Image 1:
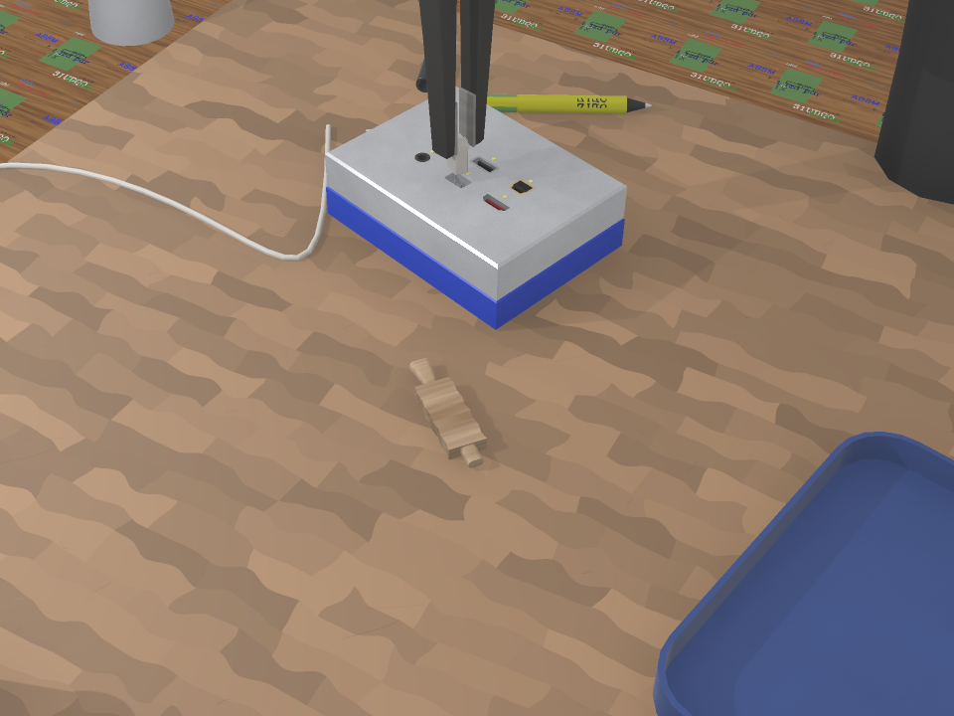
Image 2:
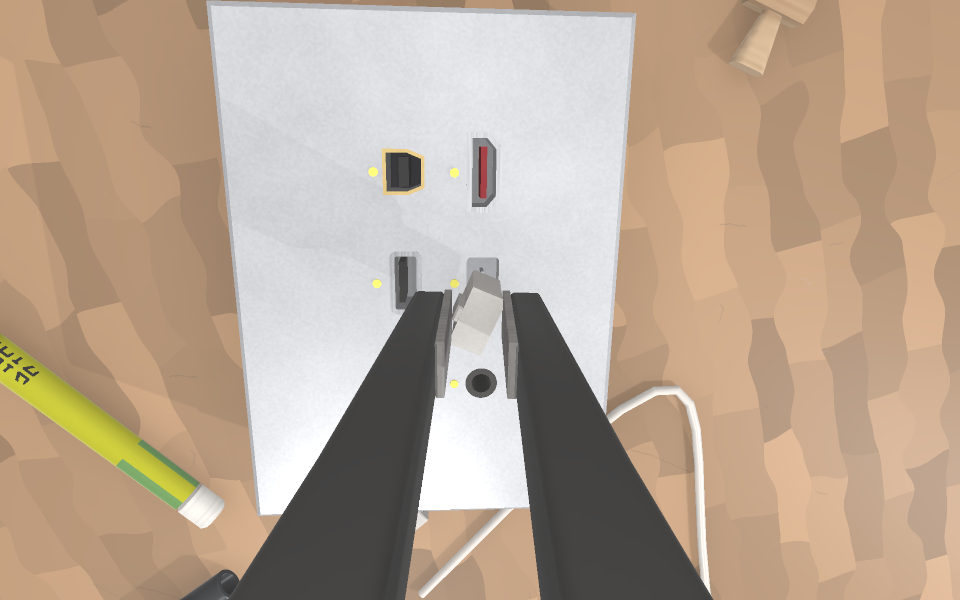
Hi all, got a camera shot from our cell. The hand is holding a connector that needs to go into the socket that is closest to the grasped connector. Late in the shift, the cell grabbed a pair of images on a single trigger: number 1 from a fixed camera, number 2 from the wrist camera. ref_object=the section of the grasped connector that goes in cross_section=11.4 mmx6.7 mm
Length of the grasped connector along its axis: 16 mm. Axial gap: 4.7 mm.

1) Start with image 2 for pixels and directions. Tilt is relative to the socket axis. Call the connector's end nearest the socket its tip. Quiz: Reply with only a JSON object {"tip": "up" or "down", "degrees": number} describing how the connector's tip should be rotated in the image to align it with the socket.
{"tip": "down", "degrees": 4}
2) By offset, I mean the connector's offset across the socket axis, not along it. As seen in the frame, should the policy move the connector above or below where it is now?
Above
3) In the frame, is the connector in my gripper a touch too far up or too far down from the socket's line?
down
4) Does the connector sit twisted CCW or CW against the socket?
It sits twisted 23° CW.
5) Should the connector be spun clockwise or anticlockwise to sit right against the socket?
anticlockwise
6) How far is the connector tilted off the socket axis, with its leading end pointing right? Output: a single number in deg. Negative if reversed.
4
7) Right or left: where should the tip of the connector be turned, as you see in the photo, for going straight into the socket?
left
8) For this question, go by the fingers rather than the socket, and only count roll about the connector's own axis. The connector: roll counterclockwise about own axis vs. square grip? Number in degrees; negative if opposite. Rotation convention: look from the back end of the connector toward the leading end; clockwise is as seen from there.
-23
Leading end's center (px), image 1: (457, 168)
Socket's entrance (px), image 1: (458, 179)
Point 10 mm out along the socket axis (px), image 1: (458, 162)
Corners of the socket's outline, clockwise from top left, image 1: (443, 177), (454, 171), (472, 182), (461, 188)
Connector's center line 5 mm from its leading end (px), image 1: (457, 159)
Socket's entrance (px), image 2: (482, 283)
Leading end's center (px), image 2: (477, 297)
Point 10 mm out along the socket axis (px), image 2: (485, 293)
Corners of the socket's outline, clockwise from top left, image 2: (466, 257), (499, 257), (498, 308), (466, 308)
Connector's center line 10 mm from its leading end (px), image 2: (477, 312)
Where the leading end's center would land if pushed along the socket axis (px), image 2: (476, 292)
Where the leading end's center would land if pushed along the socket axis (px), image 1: (457, 176)
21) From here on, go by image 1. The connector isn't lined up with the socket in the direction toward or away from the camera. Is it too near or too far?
Too far
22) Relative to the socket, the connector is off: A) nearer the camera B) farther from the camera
B
